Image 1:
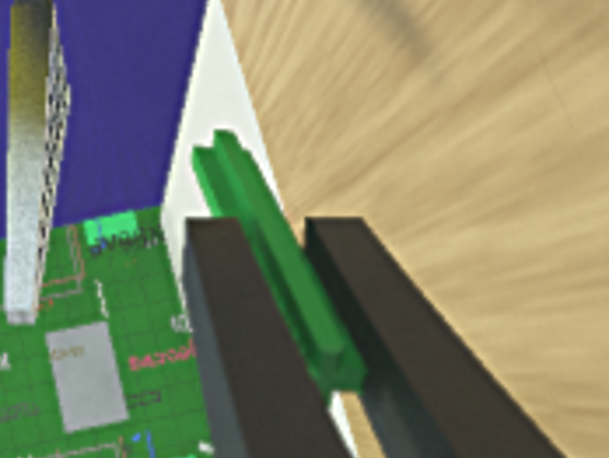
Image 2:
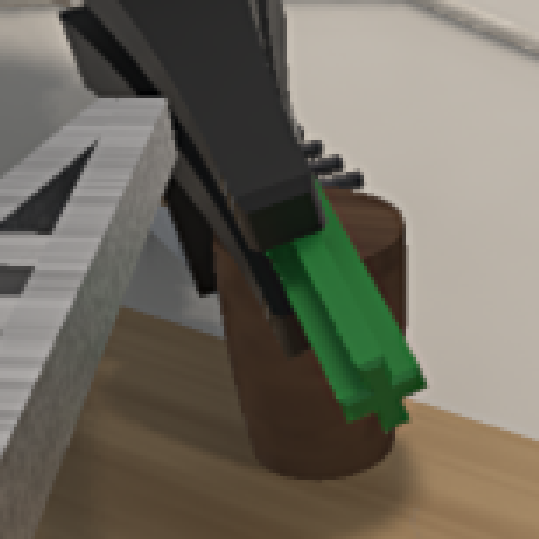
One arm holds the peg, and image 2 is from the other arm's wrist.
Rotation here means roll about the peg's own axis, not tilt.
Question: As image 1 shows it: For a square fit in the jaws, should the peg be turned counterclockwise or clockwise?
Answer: Counterclockwise
